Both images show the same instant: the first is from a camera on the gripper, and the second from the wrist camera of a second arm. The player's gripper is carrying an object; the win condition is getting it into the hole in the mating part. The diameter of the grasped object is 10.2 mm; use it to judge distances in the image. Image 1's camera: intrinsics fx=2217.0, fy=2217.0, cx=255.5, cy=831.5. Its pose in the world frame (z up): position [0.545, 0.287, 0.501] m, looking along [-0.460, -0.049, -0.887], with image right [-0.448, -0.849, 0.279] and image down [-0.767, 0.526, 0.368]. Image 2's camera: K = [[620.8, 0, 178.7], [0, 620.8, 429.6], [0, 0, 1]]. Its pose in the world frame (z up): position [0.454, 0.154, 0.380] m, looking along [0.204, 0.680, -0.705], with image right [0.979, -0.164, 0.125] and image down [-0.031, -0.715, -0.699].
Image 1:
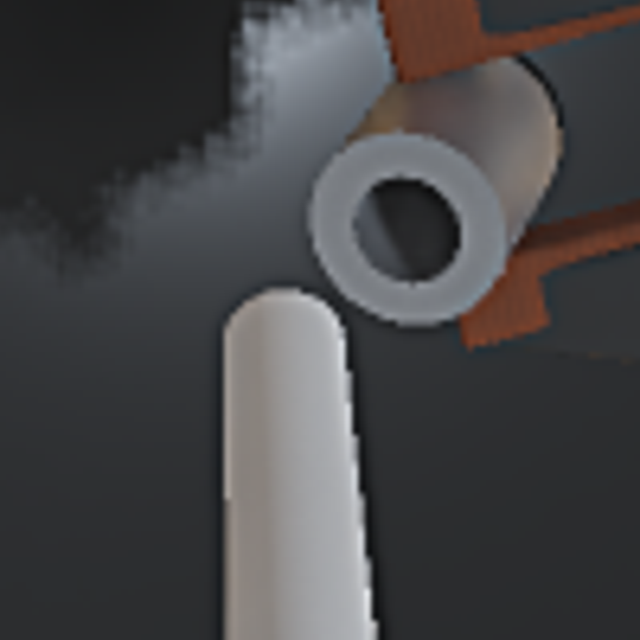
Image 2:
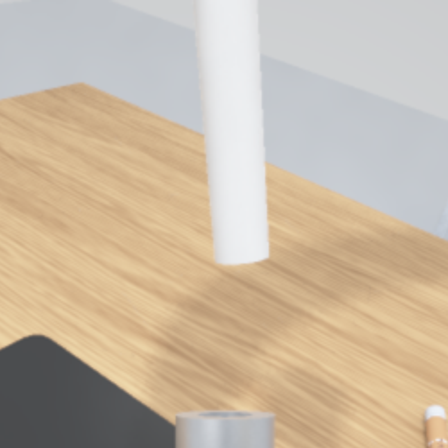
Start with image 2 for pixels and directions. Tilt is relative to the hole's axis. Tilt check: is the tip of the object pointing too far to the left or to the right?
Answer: right
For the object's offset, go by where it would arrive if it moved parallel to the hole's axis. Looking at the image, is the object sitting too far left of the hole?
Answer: No
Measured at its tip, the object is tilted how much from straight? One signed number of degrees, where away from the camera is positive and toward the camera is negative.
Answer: +19.5°
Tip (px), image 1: x=283, y=345
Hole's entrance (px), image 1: x=406, y=231
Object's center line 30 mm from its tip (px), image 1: x=295, y=547
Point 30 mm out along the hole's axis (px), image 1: x=309, y=382
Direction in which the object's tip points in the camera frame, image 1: [-0.02, -0.66, 0.75]
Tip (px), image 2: x=241, y=258
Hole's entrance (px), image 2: x=225, y=414
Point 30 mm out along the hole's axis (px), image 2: x=225, y=253
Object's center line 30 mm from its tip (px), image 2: x=229, y=76
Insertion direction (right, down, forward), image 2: [0.01, 0.99, 0.11]
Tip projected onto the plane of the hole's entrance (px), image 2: x=241, y=413
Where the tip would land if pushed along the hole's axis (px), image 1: x=381, y=200
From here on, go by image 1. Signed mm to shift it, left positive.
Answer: -2.5 mm
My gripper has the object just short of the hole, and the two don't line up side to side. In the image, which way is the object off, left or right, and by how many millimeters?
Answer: Left, 2.5 mm
